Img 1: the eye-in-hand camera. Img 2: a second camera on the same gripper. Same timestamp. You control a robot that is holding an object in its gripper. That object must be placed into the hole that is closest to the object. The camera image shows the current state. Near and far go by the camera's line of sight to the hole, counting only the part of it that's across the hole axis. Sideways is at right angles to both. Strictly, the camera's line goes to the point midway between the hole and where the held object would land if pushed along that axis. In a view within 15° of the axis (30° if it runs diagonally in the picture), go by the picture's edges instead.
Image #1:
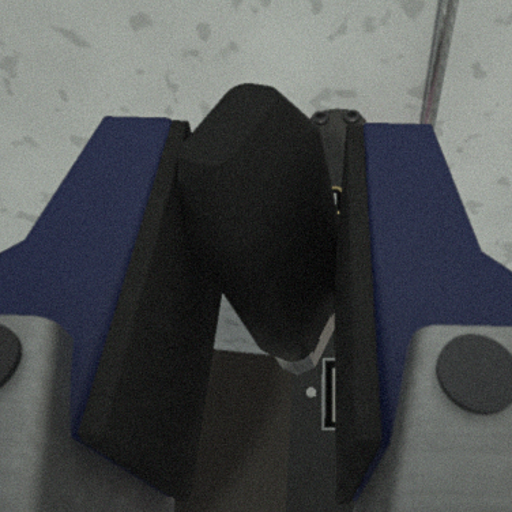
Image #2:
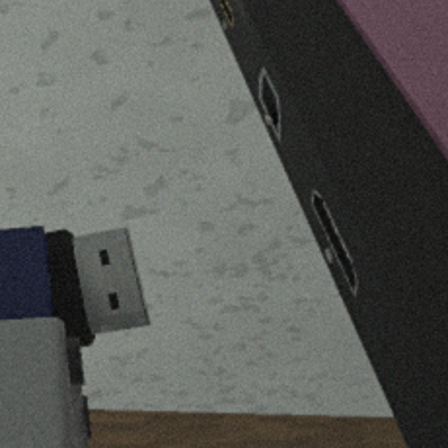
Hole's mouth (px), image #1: (336, 392)
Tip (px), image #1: (316, 334)
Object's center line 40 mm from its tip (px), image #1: (231, 124)
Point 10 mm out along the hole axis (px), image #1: (334, 374)
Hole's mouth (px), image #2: (333, 236)
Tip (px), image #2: (138, 274)
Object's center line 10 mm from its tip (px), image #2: (75, 286)
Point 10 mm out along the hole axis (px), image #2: (263, 245)
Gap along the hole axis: 29.0 mm
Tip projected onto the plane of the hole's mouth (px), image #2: (335, 251)
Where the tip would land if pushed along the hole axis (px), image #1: (325, 397)

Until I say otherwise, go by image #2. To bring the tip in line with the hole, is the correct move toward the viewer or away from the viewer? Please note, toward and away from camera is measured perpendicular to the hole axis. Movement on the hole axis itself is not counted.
Toward

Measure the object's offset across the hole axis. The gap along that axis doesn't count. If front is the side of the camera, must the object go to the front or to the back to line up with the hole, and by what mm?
To the front, 1.5 mm.

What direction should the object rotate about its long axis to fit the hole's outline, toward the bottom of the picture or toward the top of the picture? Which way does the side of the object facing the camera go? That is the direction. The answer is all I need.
Up

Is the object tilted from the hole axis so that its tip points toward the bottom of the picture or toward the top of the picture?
Up

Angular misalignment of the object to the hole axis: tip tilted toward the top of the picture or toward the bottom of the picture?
Up

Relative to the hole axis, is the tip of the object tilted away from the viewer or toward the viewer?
Toward
